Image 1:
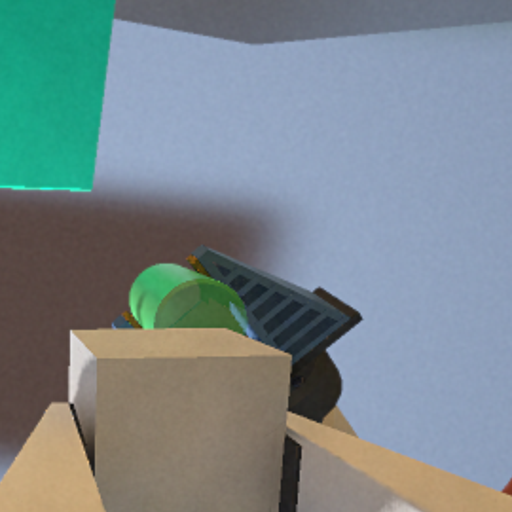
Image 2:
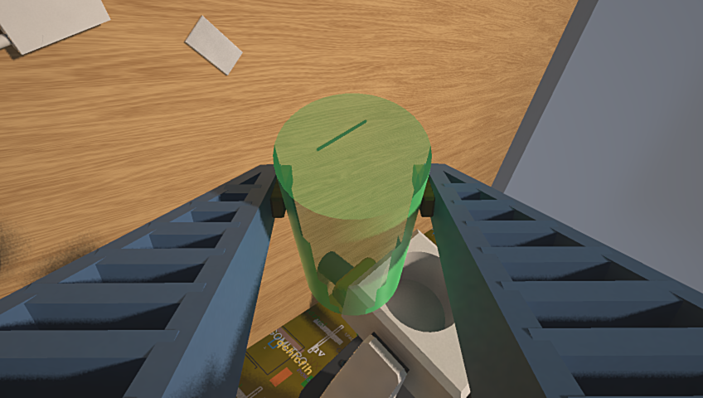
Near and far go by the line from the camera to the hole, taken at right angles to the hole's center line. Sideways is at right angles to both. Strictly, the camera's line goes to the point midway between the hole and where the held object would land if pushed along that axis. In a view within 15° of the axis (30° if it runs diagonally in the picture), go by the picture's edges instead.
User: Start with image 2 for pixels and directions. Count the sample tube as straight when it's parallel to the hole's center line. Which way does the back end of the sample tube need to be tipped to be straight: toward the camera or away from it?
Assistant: The back end needs to be tipped away from the camera.
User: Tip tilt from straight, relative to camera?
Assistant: 7° away from the camera.
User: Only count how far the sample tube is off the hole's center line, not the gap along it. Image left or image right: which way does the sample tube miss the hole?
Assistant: Image left
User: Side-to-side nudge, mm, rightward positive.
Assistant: 23.1 mm
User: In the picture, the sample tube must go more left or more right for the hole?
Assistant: More right
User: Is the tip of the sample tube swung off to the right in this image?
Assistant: Yes.
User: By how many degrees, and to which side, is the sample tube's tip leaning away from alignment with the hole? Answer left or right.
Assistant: 4 degrees, right
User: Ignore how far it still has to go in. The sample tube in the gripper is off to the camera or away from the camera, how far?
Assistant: To the camera, 17.6 mm.
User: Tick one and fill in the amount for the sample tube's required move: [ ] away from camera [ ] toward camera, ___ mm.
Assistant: Away from camera, 17.6 mm
